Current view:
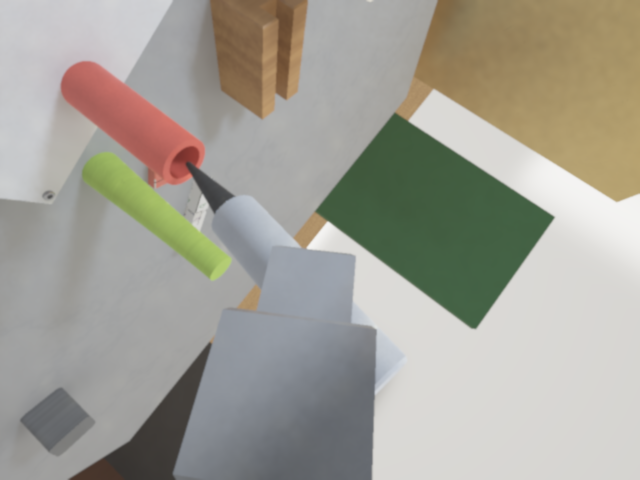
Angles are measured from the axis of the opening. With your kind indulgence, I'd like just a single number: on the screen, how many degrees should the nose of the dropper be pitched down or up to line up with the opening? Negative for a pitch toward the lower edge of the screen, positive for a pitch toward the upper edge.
-7°
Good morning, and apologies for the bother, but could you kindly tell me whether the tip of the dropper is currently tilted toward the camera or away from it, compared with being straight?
Away
